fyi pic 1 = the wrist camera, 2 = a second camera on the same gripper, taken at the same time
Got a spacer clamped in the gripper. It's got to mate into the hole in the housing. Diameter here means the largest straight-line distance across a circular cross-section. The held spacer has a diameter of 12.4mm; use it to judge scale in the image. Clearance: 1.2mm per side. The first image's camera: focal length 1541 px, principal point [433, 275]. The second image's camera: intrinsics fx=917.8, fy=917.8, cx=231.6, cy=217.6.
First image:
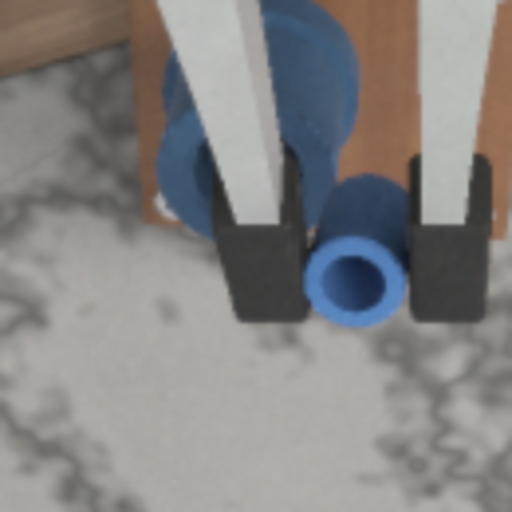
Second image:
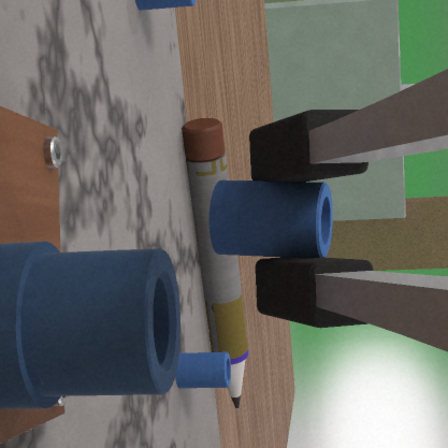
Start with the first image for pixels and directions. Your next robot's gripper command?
Swing the spacer's tail end 5° right and 7° to the far side, pivoting on its leading end. Shift the spacer 16.8 mm left and 2.9 mm to the far side. Then push it straight in.
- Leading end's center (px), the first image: [370, 217]
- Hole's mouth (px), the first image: [246, 176]
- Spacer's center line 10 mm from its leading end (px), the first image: [361, 253]
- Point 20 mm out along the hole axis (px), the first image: [230, 264]
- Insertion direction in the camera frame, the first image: [0.00, -0.59, 0.80]
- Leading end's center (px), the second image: [220, 217]
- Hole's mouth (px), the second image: [165, 320]
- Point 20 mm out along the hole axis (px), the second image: [283, 317]
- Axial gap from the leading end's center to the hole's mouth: 10.3 mm
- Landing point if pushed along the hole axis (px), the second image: [160, 220]
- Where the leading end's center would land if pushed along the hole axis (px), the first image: [372, 174]
